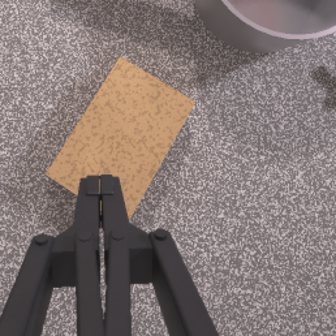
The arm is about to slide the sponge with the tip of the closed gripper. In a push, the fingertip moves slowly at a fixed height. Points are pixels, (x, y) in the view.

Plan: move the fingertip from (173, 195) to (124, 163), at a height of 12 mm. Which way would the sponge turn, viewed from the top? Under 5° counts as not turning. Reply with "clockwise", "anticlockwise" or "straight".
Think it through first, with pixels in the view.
In the view, it goes mostly left.
The center of mass is at (121, 138).
The push's line passes below the center of mass.
Pushing left, below the center of mass, turns it clockwise.
Answer: clockwise
